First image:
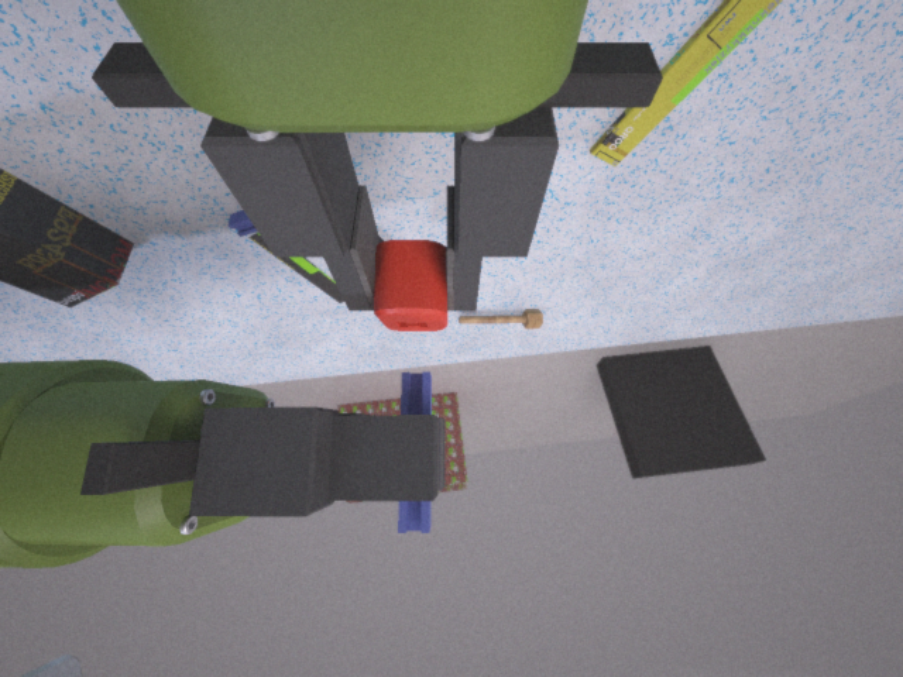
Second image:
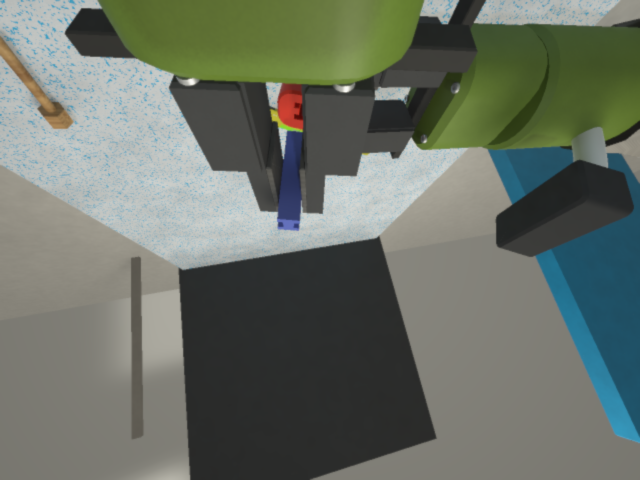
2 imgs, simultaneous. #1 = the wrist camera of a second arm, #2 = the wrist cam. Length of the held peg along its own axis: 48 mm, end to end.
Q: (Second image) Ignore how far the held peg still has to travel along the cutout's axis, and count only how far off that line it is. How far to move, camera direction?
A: 1.9 mm toward the camera.

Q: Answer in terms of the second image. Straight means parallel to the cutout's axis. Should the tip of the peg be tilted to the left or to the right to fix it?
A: The tip should be tilted to the right.

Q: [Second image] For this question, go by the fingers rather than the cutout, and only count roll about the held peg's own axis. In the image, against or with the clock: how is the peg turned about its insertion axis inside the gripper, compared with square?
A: with the clock

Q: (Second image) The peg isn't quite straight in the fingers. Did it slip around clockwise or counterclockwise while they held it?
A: It slipped around clockwise, 6 degrees.

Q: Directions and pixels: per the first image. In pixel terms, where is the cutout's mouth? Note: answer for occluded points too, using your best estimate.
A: (412, 325)

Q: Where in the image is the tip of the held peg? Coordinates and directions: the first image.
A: (417, 374)

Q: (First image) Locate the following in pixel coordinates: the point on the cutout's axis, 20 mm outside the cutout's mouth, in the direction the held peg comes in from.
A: (411, 384)

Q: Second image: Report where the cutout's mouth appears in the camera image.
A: (303, 112)

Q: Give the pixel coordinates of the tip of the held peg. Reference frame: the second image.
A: (296, 138)

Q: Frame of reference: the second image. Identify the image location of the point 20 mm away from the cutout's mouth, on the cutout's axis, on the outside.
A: (297, 141)

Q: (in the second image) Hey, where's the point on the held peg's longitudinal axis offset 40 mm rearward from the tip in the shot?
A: (290, 208)

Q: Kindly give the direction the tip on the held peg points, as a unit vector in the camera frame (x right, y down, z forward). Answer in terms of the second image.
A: [0.03, -0.91, 0.41]

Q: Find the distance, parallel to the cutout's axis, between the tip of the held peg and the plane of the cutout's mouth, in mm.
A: 16.6 mm

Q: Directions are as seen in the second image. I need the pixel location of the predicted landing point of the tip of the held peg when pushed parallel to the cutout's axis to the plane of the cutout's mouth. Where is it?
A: (301, 115)

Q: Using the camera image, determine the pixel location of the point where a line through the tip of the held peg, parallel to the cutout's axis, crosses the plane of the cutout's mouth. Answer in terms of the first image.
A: (417, 325)

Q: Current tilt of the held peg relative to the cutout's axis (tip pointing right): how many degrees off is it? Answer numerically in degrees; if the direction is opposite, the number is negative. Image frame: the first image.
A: 0

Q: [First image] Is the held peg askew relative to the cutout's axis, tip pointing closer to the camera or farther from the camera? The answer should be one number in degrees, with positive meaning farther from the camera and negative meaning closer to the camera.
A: 5

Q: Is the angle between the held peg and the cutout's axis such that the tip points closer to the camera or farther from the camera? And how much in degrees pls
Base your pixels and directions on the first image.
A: farther, 5°
